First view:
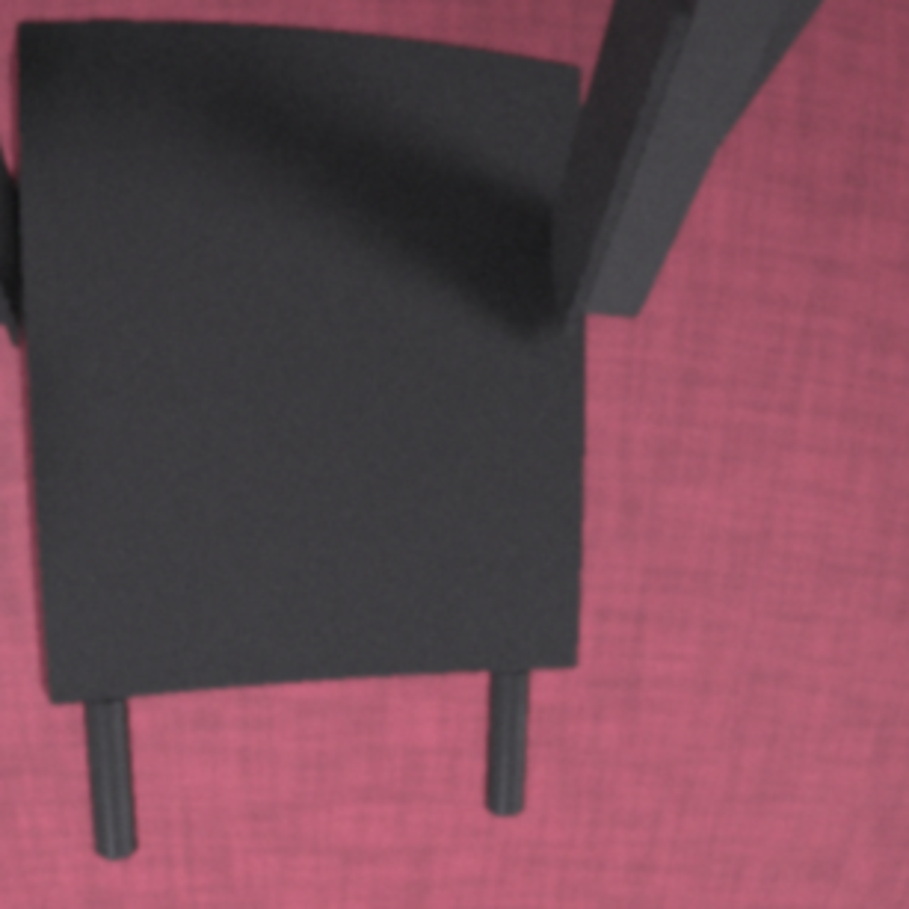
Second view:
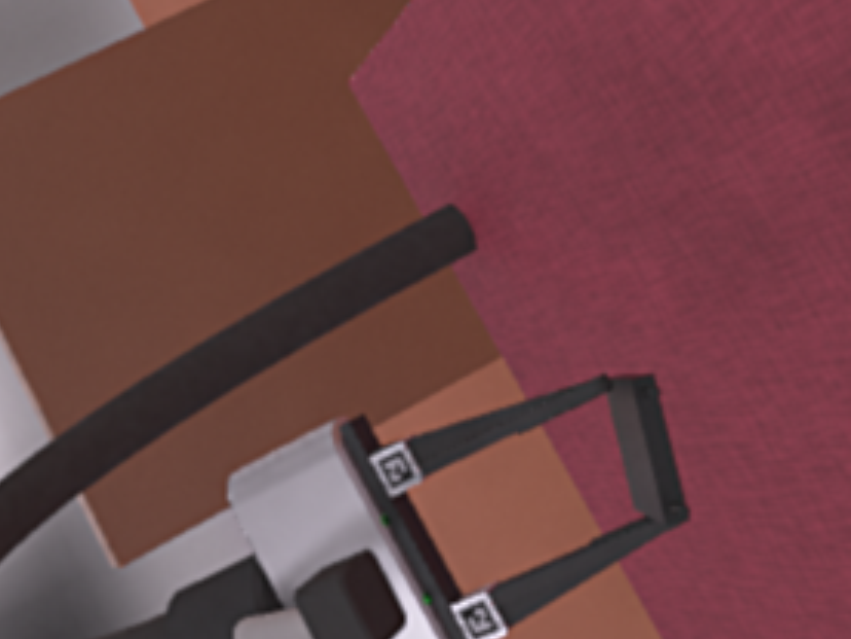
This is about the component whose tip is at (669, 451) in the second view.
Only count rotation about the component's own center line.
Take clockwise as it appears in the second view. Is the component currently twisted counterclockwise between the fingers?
No
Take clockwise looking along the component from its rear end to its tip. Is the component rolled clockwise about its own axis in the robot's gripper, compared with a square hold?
No
